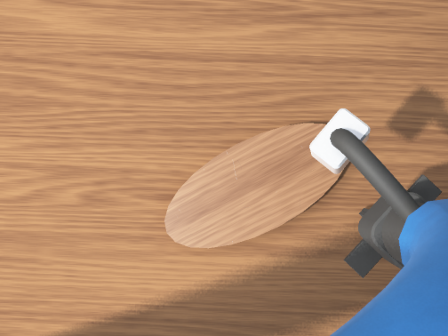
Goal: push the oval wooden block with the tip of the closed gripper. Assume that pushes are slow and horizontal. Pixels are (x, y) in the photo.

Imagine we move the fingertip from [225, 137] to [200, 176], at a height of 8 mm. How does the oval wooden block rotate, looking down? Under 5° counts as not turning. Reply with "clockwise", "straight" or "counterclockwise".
counterclockwise
